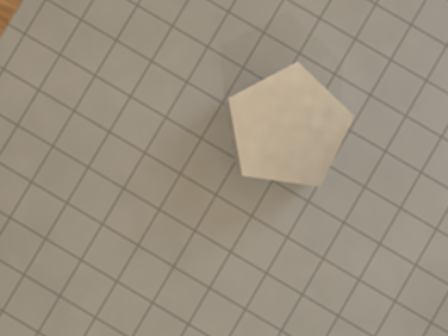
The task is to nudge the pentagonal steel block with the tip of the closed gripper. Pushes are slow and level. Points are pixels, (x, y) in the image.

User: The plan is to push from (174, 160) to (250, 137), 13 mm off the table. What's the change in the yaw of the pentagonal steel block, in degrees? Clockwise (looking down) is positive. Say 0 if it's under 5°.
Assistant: 0

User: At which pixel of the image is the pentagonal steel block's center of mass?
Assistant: (284, 128)

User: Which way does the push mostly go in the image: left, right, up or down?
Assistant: right
